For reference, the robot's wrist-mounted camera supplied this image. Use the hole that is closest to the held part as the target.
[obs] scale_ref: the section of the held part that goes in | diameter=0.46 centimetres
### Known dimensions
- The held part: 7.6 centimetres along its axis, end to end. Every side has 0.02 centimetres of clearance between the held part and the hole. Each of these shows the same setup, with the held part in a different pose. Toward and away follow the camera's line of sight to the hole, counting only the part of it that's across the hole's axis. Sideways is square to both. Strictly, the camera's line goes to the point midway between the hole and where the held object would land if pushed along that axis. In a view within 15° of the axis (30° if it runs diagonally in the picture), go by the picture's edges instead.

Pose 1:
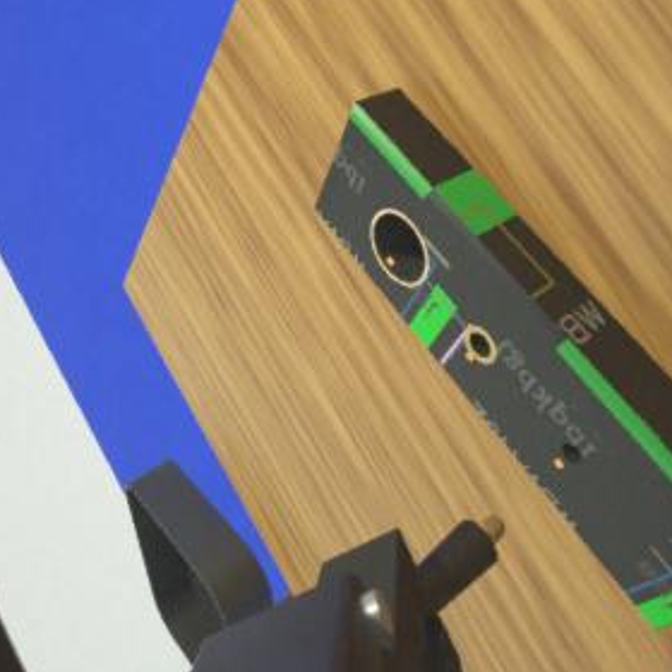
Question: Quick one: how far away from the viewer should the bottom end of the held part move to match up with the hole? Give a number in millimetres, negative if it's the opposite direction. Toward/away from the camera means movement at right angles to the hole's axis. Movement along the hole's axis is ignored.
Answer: 0
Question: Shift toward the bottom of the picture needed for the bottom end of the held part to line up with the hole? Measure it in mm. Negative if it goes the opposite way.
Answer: 0
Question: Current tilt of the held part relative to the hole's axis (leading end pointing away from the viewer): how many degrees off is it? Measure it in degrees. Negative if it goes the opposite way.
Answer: 0
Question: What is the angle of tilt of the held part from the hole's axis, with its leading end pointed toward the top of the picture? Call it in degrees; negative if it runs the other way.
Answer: 0
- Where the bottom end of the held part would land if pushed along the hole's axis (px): (572, 453)
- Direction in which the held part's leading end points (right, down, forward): [0.73, -0.34, 0.60]

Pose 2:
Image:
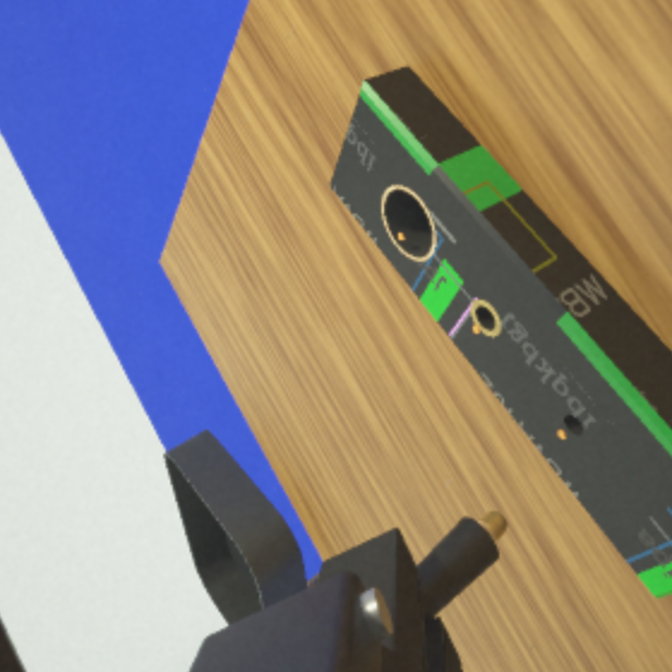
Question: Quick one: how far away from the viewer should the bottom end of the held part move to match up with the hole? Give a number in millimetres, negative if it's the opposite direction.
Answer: 2
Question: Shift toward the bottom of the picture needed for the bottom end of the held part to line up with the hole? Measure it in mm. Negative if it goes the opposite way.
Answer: -4
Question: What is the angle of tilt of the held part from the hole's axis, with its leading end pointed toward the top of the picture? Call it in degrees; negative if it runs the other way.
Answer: 3
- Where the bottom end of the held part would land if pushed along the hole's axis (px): (592, 438)
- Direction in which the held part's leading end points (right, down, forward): [0.74, -0.40, 0.55]

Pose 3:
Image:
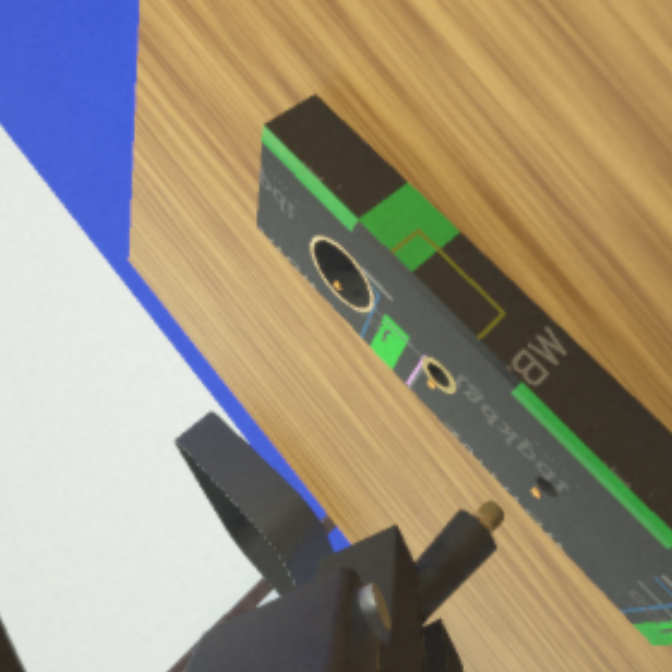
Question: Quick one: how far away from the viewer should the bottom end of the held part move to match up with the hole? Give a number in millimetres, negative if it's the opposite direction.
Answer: 3
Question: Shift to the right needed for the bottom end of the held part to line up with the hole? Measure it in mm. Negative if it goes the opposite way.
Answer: 4
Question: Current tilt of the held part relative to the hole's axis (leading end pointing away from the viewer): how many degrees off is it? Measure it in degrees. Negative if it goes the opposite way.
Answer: 2
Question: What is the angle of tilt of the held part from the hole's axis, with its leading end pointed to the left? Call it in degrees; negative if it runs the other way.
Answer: -1
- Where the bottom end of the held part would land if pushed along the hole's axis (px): (533, 466)
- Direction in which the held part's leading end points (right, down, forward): [0.71, -0.50, 0.49]

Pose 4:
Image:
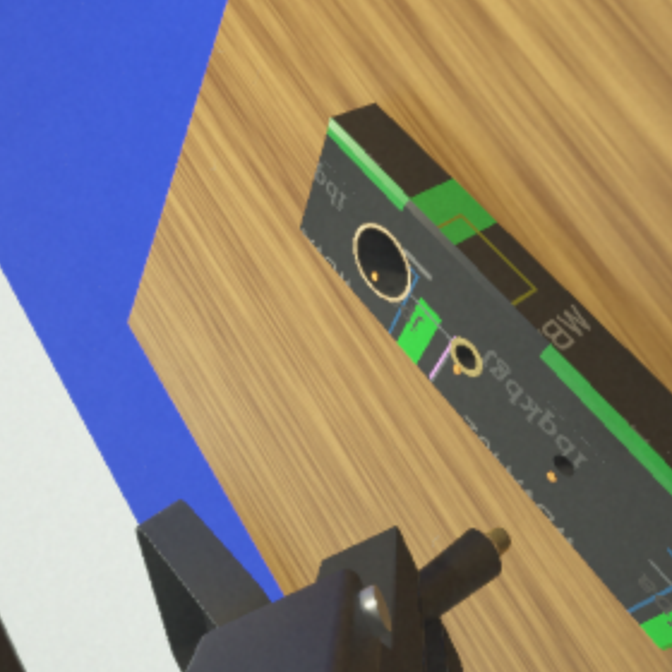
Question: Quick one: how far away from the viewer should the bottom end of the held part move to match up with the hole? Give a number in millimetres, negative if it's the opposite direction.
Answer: -3
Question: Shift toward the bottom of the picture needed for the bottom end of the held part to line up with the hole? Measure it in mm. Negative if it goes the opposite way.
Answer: -2
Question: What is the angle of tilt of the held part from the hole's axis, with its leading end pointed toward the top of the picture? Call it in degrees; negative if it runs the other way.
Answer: -5
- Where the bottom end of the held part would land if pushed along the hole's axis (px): (563, 479)
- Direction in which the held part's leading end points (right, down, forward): [0.77, -0.25, 0.59]

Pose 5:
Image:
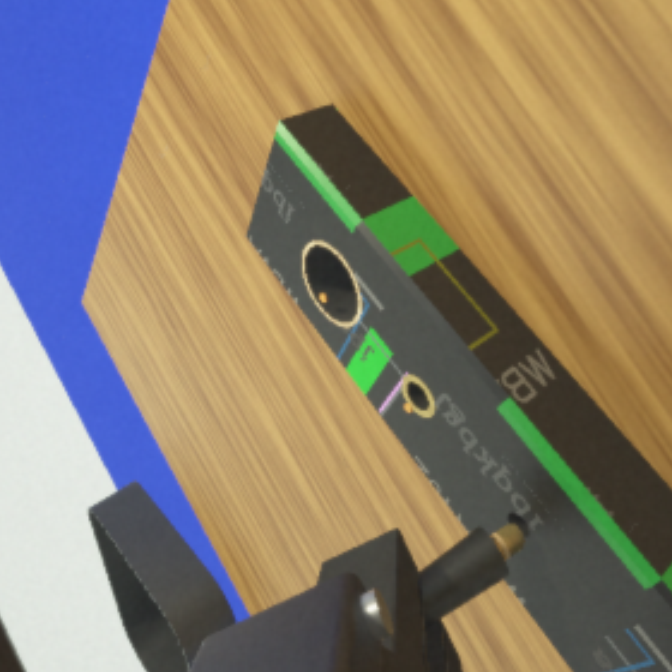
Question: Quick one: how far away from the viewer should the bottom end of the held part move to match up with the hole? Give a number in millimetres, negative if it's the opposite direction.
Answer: 2
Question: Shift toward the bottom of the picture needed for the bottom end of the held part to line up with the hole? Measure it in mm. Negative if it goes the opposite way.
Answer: -1
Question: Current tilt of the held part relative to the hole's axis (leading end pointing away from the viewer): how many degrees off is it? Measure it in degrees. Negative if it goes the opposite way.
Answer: -16
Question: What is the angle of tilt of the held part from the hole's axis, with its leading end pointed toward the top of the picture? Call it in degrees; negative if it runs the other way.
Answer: -8
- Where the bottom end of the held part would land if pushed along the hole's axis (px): (527, 525)
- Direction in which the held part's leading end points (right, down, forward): [0.85, -0.41, 0.33]
